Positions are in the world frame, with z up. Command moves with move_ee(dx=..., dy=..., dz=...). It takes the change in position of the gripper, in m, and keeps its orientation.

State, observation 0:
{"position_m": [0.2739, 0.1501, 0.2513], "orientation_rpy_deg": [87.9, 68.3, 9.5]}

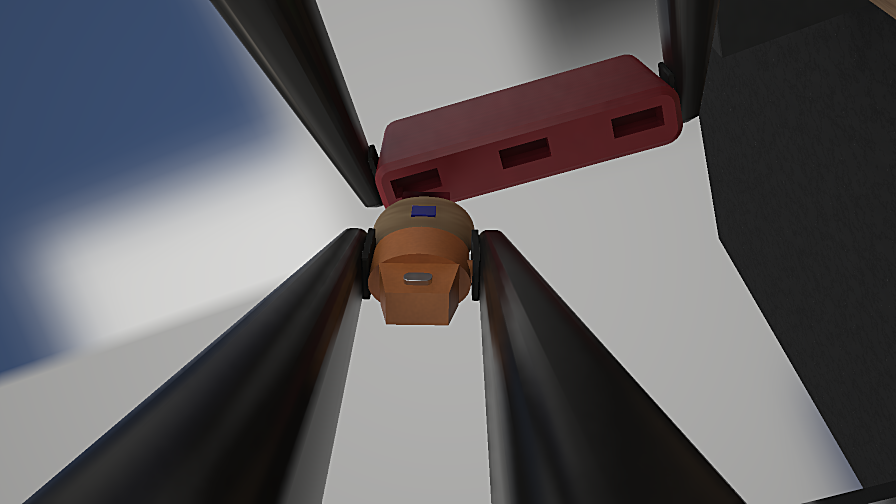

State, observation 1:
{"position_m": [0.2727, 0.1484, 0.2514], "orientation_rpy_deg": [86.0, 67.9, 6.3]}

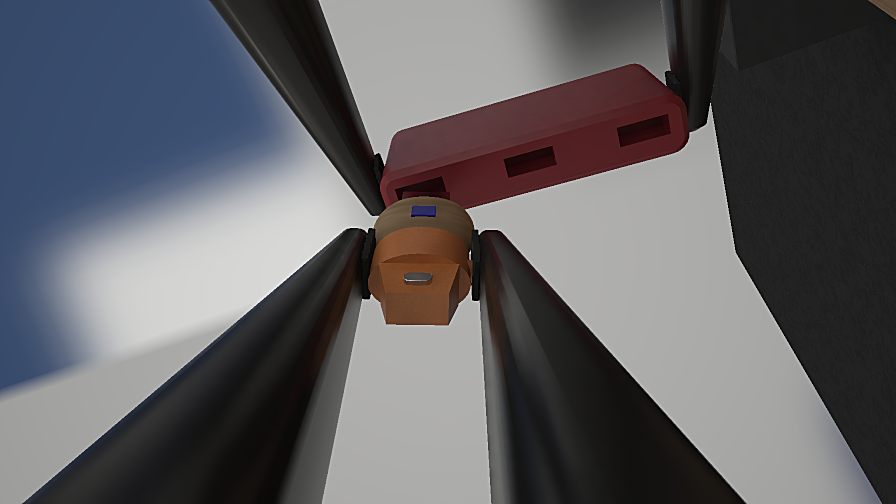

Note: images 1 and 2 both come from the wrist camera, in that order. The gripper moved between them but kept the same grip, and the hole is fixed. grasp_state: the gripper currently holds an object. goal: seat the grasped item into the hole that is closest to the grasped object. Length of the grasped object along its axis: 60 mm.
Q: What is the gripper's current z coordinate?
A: 0.2514 m
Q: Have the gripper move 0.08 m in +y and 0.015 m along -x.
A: move_ee(dx=-0.0150, dy=0.0800, dz=0.0000)
